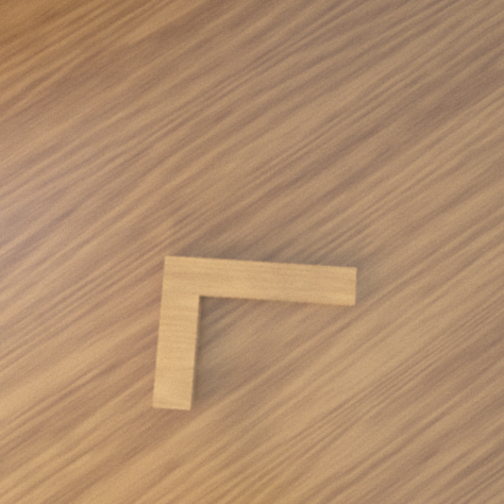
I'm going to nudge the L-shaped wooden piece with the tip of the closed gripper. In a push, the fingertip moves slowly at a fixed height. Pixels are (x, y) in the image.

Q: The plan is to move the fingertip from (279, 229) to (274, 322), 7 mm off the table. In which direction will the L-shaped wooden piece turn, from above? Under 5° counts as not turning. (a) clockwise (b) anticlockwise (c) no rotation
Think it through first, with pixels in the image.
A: In the image, it goes mostly down.
The center of mass is at (229, 306).
The push's line passes right of the center of mass.
Pushing down, right of the center of mass, turns it clockwise.
Answer: a
